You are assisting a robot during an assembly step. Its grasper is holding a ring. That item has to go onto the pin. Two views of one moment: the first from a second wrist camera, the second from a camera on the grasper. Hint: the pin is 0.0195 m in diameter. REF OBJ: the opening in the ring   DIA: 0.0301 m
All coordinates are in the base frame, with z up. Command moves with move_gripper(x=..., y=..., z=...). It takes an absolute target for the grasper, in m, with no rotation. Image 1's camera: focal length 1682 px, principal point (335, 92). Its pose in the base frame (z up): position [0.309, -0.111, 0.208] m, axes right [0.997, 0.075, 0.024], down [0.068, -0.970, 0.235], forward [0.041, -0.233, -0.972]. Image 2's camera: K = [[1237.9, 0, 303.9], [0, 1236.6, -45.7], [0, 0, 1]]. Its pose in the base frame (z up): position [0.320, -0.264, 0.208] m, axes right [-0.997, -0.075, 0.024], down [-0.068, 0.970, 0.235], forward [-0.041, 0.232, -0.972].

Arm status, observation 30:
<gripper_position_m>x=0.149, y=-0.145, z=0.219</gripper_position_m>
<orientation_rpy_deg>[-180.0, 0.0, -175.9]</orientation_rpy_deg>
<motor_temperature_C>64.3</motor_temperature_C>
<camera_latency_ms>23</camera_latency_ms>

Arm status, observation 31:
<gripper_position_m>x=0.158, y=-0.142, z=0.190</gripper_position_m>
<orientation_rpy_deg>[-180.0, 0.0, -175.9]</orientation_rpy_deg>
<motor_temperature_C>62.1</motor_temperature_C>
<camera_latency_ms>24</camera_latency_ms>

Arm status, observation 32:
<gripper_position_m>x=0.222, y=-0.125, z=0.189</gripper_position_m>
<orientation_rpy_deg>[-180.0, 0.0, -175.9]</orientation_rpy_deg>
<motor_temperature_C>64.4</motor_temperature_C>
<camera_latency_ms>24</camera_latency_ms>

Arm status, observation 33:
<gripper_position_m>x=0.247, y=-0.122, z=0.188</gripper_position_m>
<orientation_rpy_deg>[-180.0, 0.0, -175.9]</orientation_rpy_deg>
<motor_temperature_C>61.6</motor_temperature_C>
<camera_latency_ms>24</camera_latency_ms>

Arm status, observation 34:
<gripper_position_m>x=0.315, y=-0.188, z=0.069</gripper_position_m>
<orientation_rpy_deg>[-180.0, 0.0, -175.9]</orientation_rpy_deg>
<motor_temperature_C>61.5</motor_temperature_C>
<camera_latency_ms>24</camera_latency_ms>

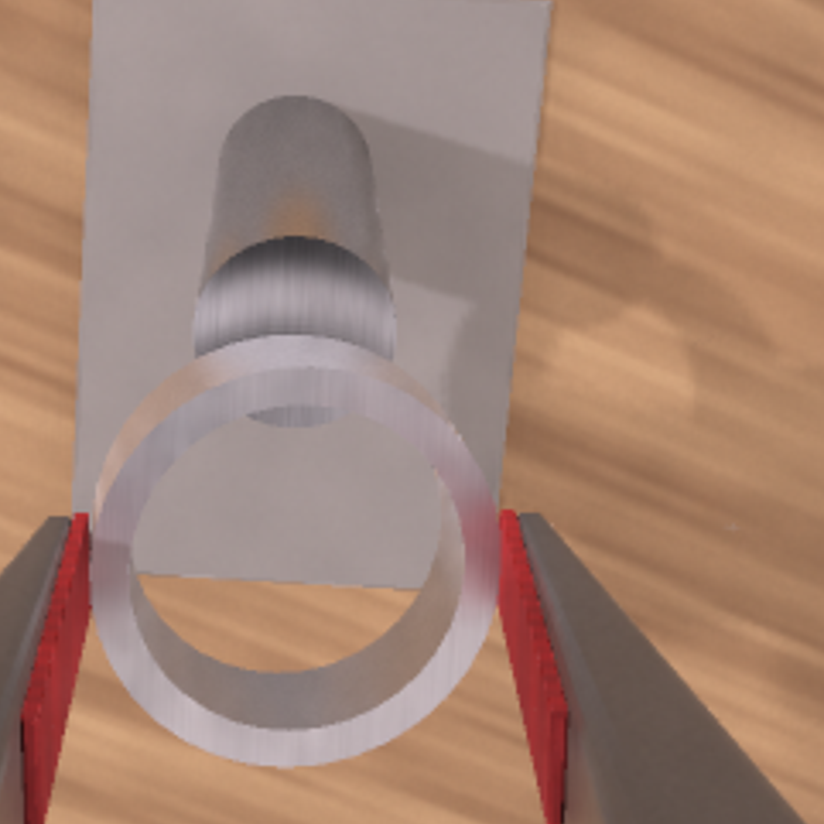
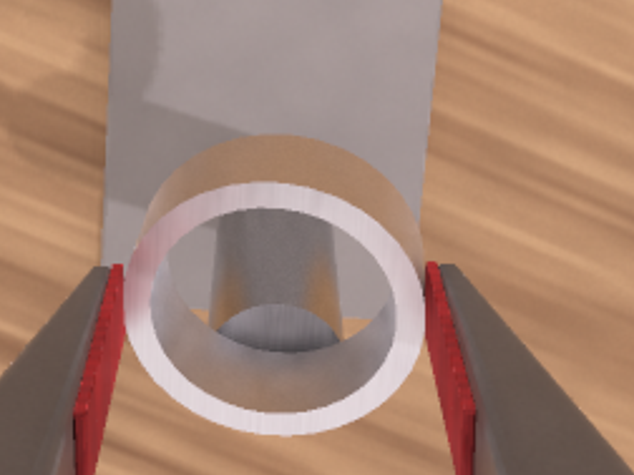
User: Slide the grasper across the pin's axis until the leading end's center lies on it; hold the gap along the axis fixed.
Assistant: move_gripper(x=0.315, y=-0.170, z=0.069)
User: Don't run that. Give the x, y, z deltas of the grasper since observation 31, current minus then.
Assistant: x=0.157, y=-0.046, z=-0.121
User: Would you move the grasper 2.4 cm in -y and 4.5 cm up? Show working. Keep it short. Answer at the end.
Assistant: Now at x=0.315, y=-0.188, z=0.069
Move by x=0.000, y=-0.024, z=0.045
x: 0.315 + 0.000 = 0.315
y: -0.188 - 0.024 = -0.212
z: 0.069 + 0.045 = 0.114
Answer: move_gripper(x=0.315, y=-0.212, z=0.114)
